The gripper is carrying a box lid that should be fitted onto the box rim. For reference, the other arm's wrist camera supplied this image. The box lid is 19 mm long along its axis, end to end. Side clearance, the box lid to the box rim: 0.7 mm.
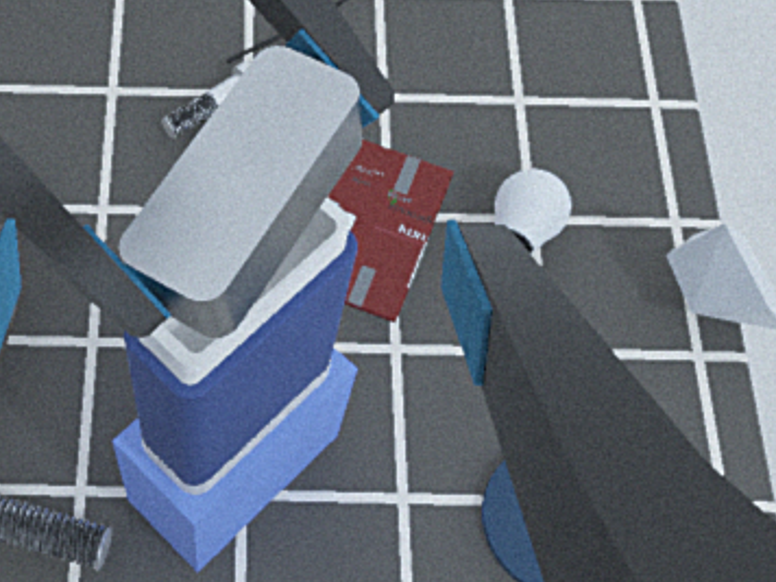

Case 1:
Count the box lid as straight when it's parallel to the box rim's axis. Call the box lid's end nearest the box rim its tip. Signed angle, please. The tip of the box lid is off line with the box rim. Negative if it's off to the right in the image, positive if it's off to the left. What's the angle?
-9°

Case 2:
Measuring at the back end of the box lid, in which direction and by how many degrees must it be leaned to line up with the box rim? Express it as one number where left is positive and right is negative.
-9°

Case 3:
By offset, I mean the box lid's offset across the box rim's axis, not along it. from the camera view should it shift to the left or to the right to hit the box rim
to the left

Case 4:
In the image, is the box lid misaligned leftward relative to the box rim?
No

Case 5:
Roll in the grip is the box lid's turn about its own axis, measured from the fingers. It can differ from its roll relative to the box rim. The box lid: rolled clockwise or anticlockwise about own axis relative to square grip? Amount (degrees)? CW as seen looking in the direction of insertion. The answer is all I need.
anticlockwise, 12°

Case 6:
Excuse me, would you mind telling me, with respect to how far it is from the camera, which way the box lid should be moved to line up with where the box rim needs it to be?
Nearer the camera

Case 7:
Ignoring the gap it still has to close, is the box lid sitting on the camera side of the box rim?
No

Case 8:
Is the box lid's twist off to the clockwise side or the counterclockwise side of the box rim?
counterclockwise
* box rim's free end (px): (244, 265)
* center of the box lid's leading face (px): (252, 211)
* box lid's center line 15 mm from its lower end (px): (243, 177)
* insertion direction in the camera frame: [-0.01, 0.45, 0.89]
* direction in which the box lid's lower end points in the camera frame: [0.14, 0.45, 0.88]
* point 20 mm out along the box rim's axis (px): (246, 225)
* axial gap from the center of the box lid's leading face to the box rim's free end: 22.6 mm
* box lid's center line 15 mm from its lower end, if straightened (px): (254, 177)
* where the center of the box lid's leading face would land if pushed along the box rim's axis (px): (249, 257)
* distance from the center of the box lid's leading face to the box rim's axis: 2.5 mm
